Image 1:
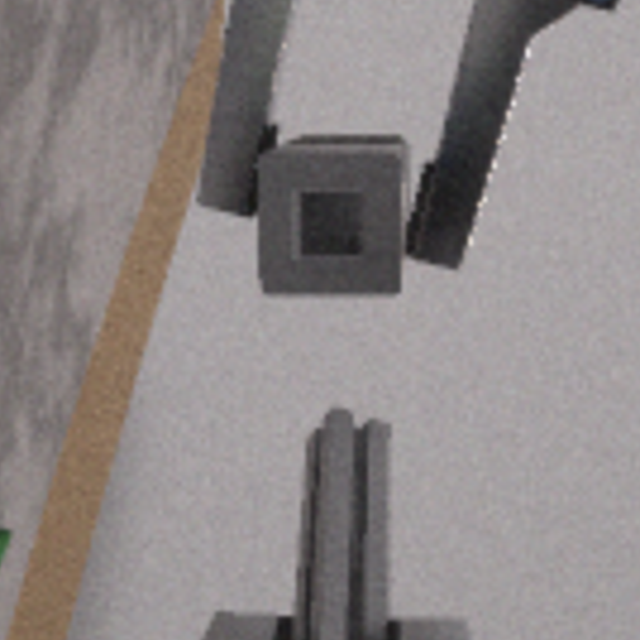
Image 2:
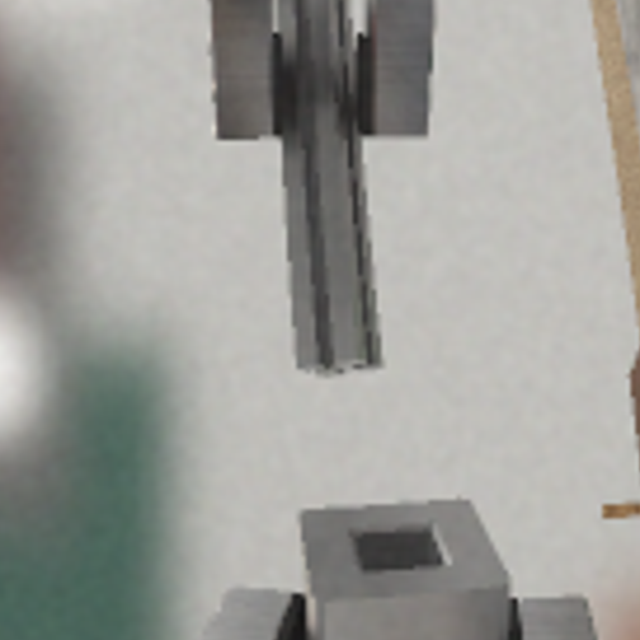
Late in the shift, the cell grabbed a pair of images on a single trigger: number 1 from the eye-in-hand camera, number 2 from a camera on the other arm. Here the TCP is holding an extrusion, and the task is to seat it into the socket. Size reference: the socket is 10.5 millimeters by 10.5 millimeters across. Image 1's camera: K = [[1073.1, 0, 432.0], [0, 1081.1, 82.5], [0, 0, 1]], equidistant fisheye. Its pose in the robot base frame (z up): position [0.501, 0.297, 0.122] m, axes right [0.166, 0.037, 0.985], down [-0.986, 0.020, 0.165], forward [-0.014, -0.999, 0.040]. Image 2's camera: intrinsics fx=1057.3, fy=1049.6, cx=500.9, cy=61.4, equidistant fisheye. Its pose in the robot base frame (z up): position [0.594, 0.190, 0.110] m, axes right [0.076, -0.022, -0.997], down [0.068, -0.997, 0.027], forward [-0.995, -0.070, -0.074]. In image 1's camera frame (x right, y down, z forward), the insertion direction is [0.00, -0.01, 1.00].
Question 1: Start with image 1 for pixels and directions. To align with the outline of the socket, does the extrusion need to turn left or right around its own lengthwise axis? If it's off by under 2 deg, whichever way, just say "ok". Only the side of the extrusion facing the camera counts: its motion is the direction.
left

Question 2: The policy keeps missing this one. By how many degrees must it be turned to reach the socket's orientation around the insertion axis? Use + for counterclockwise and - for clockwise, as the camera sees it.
29°

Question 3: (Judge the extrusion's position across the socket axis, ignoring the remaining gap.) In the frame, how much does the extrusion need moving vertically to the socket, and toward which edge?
31 mm, toward the top edge

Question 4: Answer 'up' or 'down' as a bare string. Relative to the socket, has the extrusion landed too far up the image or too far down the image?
down

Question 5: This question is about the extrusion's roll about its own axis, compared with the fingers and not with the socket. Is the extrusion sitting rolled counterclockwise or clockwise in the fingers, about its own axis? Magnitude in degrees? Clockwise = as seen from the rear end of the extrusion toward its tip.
29 deg clockwise

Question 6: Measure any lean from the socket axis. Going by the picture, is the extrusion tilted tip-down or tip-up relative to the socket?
tip-up

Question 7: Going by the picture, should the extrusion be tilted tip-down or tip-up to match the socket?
tip-down
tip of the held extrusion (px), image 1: (348, 432)
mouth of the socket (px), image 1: (329, 225)
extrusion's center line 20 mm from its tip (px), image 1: (343, 536)
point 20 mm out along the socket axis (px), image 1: (316, 244)
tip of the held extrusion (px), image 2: (340, 369)
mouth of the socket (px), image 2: (398, 546)
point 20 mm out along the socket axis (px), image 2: (396, 407)
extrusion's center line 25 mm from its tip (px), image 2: (327, 216)
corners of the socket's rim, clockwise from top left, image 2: (352, 530), (431, 524), (446, 562), (362, 569)
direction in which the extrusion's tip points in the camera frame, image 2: [0.13, 0.88, -0.45]
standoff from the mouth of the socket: 14 mm
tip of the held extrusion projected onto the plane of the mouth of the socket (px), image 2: (342, 449)
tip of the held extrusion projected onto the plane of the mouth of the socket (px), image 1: (354, 406)
